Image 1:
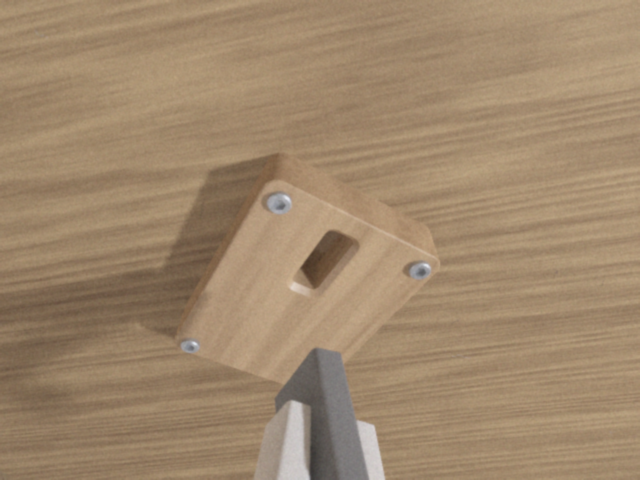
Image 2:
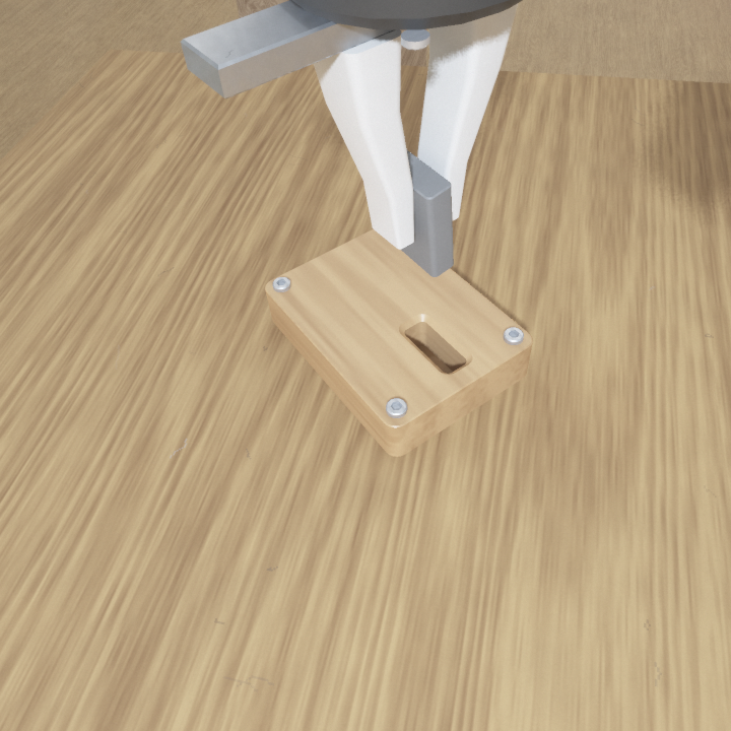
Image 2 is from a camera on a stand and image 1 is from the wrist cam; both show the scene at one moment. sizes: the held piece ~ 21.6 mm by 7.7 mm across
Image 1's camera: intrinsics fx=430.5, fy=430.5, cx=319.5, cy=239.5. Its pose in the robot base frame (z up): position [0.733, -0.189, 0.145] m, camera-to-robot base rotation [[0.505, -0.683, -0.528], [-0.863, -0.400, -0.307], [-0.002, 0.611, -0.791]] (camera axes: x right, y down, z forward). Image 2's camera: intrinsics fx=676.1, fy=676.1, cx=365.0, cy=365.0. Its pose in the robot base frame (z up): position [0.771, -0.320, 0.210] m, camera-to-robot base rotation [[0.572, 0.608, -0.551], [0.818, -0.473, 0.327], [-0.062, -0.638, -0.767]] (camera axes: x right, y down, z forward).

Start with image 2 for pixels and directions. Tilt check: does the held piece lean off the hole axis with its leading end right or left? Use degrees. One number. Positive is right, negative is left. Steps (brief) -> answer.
Leading end at (419, 250)
20 mm back along its center line: (414, 198)
If it were straight, that would be at (419, 191)
The difference has a component of 4.8 px left
At about 3.9 px/mm, that's 4.8 / 3.9 = 1.2 mm
Its tail end leans asin(1.2 / 20) = 3° that way, so its leading end points right
Answer: 3
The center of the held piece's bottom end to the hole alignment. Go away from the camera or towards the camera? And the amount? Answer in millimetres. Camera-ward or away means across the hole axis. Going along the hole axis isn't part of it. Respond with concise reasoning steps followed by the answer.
Image 2: leading end at (419, 250), hole at (434, 342)
Image 1: leading end at (306, 376), hole at (321, 265)
Let g be the gap along the axis, d the offset away from image 2's camera, and s the offset to the right in image 2
s ≈ -4.8 mm
In image 2 it looks 25.8 mm out along the axis: 0.66 g + 0.75 d + 0.01 s = 25.8
In image 1 it looks -3.7 mm across the axis (right is positive): -0.94 d - 0.35 s = -3.7
Solving: g = 32.7 mm, d = 5.7 mm
Answer: 5.7 mm towards
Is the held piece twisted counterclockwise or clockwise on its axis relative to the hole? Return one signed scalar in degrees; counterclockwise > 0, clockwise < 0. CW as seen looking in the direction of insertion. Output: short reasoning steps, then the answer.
Across its leading end, its midline runs from (409, 258) to (430, 243)
Matched to the hole, that would run from (409, 257) to (430, 243)
So it's rolled about 2° counterclockwise
Answer: 2
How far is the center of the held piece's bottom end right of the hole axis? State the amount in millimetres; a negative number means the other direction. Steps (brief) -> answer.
Leading end at (419, 250), hole at (434, 342)
Gap along the axis ≈ 32.5 mm
Pushed straight in, it lands at (419, 329)
Its miss has a component of 15.2 px left
Scale that way ≈ 3.19 px/mm
Offset = 15.2 / 3.19 = 4.8 mm
Answer: -4.8
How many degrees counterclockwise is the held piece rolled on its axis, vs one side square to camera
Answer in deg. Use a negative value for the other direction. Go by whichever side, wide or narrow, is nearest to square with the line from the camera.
36
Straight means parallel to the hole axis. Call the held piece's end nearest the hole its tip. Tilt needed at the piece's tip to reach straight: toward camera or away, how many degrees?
Toward, 8°
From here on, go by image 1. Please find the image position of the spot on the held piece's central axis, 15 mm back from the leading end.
(315, 437)
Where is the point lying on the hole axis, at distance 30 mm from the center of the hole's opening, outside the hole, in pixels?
(322, 350)
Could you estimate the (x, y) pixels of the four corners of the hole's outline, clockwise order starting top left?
(329, 232), (356, 244), (315, 295), (290, 284)
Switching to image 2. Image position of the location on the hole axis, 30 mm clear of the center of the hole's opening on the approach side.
(436, 271)
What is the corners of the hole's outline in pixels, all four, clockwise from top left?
(401, 328), (423, 316), (469, 358), (447, 371)
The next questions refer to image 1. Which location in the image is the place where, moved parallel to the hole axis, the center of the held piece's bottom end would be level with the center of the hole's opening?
(309, 281)
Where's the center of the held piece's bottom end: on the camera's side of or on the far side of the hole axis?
Far side
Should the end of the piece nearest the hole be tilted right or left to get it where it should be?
right
